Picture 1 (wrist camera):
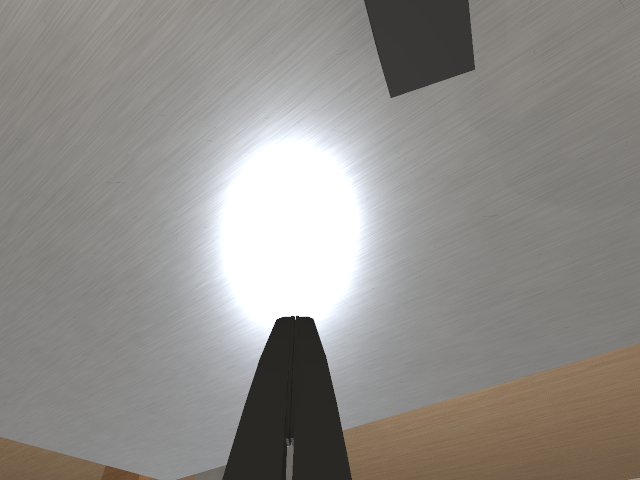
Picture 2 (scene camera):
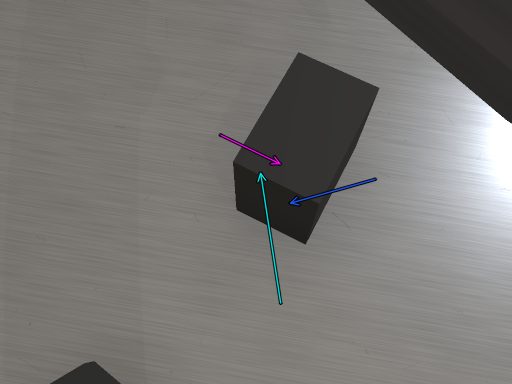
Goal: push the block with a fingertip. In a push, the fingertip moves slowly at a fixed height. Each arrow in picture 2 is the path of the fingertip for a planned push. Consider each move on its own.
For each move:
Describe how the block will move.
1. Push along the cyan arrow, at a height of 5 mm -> It slides, and turns clockwise by about 20° (seen from above).
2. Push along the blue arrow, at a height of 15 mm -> It slides, and turns clockwise by about 20° (seen from above).
